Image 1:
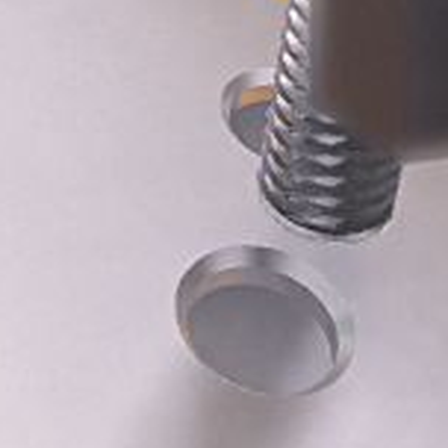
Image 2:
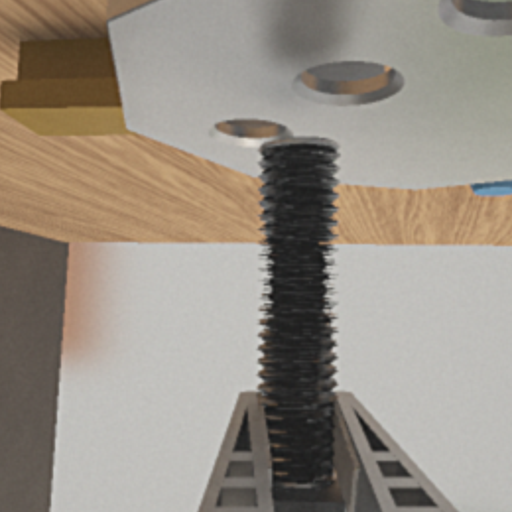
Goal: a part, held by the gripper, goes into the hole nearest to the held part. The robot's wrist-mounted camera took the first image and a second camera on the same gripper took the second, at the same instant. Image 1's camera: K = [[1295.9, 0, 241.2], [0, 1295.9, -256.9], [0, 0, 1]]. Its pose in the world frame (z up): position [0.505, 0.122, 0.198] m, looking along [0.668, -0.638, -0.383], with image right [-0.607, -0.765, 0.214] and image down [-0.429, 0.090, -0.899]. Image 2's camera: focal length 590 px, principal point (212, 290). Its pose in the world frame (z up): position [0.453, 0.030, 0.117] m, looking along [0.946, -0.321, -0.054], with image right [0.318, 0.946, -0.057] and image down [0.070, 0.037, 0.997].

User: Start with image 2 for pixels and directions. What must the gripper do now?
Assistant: Swing the part's rear end 2 degrees left and 5 degrees towards the camera, pivoting on its tip. Shift the part 10.4 mm right and 6.6 mm towards the camera. Then slide it straight in.
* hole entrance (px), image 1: (266, 316)
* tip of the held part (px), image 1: (324, 198)
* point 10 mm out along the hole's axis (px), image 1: (282, 261)
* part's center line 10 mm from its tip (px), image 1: (335, 139)
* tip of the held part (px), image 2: (298, 145)
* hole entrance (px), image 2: (346, 85)
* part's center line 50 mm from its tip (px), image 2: (297, 352)
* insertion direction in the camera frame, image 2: [0.06, -1.00, 0.05]
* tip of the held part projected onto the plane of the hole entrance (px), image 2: (301, 97)
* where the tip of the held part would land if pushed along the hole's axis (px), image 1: (304, 262)

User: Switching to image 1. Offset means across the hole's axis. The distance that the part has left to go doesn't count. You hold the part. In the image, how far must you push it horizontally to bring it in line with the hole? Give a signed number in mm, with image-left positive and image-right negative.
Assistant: +2.8 mm

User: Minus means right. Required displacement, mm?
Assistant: 2.8 mm
